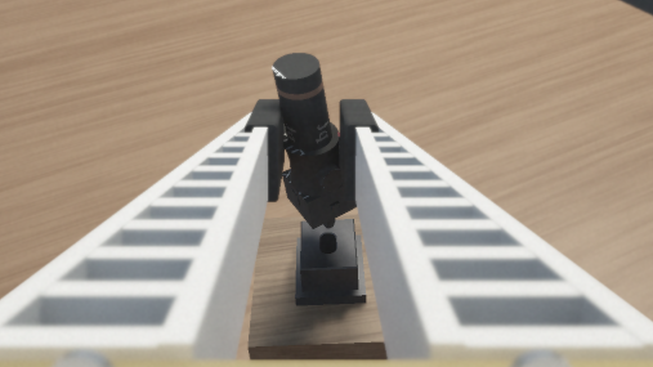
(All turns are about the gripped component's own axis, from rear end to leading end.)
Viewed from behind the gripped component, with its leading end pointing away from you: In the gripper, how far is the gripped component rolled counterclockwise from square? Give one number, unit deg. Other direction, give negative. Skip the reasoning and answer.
28
